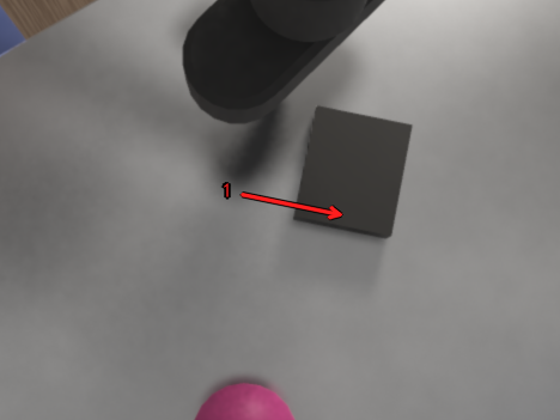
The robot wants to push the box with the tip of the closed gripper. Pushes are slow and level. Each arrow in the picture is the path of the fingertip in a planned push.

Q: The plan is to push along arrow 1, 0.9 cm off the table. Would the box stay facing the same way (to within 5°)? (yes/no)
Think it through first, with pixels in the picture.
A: The push goes from (242, 194) to (339, 214).
In the picture, it goes mostly right.
The center of mass is at (352, 172).
The push's line passes below the center of mass.
Pushing right, below the center of mass, turns it counterclockwise.
Answer: no
